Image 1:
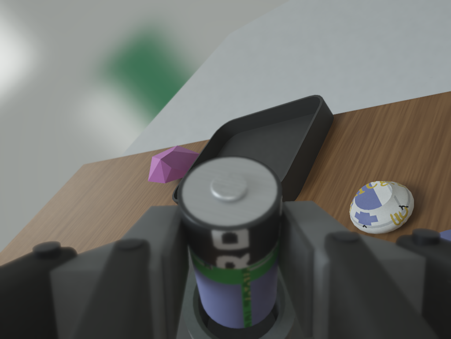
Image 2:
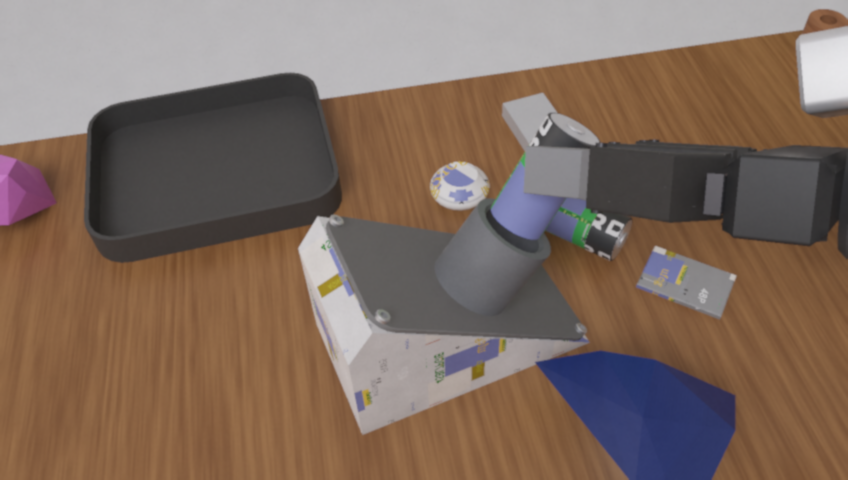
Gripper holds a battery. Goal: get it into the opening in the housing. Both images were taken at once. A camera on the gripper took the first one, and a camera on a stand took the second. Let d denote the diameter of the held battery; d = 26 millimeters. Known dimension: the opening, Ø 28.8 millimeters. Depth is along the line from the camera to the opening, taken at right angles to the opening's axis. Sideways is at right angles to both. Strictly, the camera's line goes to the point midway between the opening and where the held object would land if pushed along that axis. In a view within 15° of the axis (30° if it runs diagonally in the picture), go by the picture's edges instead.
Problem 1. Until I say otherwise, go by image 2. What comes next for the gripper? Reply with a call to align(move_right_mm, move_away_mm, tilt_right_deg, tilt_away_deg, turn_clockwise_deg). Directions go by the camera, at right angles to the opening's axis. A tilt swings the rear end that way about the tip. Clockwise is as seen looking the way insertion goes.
align(1.3, -0.4, 5, -2, 0)
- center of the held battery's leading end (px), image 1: (238, 290)
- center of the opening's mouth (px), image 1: (238, 297)
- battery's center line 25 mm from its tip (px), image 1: (234, 247)
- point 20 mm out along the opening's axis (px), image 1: (236, 271)
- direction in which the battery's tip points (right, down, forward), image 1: [0.06, 0.74, 0.67]
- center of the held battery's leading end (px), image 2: (515, 221)
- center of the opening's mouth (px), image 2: (514, 228)
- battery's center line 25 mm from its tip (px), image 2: (544, 176)
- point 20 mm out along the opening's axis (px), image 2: (540, 195)
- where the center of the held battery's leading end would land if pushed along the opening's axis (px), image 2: (512, 226)
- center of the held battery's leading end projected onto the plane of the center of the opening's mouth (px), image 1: (238, 293)
